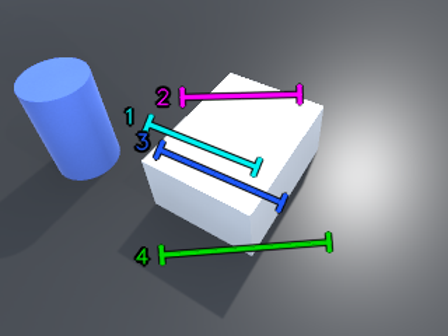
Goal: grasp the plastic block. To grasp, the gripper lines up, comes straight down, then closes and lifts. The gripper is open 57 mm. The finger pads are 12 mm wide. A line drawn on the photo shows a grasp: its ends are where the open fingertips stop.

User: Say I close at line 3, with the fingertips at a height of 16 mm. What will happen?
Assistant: It's held firmly, and lifts cleanly.
